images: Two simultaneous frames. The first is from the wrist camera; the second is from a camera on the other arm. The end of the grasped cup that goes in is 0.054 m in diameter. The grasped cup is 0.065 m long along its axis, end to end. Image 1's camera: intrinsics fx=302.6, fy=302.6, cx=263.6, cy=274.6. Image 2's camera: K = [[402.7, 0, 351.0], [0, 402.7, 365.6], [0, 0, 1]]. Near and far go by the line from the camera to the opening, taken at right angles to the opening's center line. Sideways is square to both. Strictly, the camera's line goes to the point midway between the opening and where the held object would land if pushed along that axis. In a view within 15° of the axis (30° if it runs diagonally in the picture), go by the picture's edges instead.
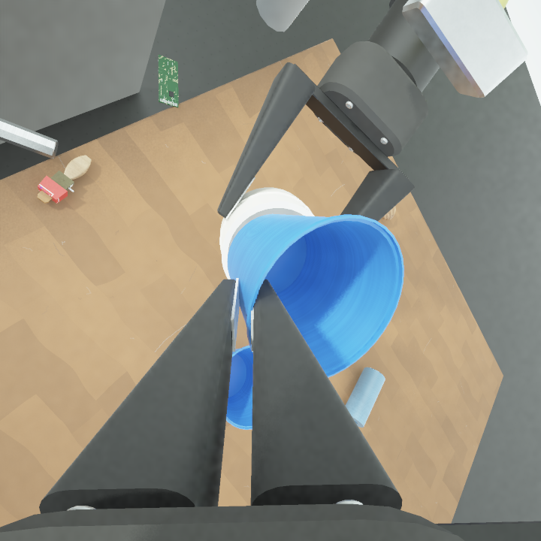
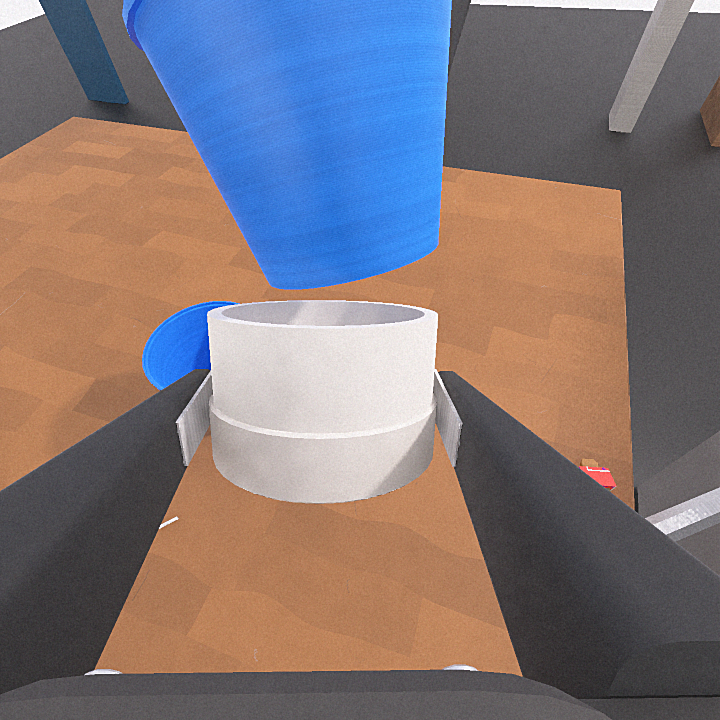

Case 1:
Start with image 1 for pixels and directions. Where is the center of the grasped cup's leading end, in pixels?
(269, 257)

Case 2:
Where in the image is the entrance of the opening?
(276, 255)

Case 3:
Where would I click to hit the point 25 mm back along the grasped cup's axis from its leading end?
(289, 273)

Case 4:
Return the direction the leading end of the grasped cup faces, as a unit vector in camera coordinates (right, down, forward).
[-0.42, -0.38, 0.83]

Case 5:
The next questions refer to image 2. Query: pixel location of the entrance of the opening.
(324, 310)

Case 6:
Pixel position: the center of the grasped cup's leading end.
(351, 259)

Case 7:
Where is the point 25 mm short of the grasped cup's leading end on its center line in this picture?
(332, 174)

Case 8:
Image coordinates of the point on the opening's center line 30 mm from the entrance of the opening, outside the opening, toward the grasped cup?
(324, 212)

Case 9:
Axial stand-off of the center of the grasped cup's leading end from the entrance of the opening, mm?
16.1 mm

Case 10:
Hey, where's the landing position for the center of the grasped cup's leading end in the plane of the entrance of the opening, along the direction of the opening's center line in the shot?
(351, 310)

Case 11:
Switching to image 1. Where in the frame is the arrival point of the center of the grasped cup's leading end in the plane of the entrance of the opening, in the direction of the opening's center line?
(266, 248)

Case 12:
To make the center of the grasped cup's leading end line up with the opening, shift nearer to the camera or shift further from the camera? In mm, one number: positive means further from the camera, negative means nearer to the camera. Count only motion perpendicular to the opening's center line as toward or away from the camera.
7.3

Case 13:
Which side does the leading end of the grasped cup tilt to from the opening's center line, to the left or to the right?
left

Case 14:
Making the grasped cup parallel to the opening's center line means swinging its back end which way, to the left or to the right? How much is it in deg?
17° left
